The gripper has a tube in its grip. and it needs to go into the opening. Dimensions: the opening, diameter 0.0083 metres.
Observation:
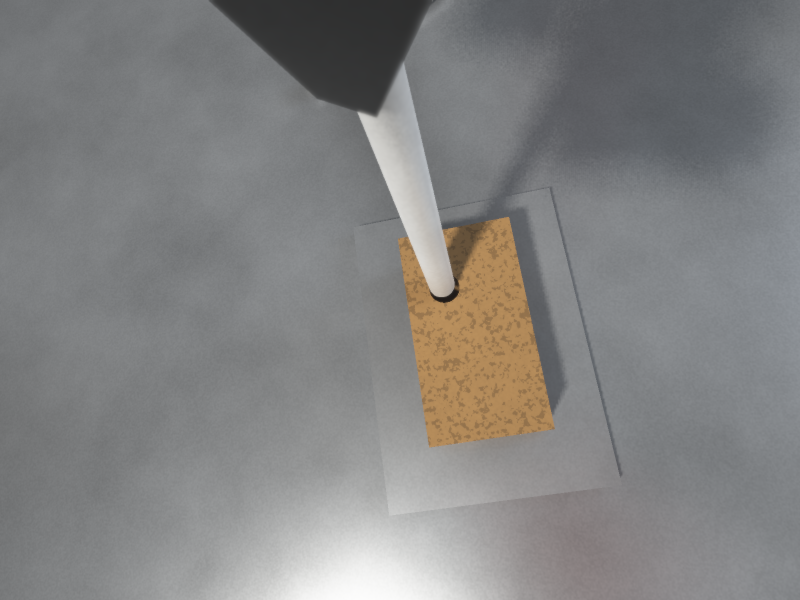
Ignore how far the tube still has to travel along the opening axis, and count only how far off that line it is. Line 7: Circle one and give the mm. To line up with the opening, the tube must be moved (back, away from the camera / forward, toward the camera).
Forward, toward the camera, 1 mm
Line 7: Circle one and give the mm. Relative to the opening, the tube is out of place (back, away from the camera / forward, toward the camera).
Back, away from the camera, 1 mm
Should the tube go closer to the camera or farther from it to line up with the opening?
Closer
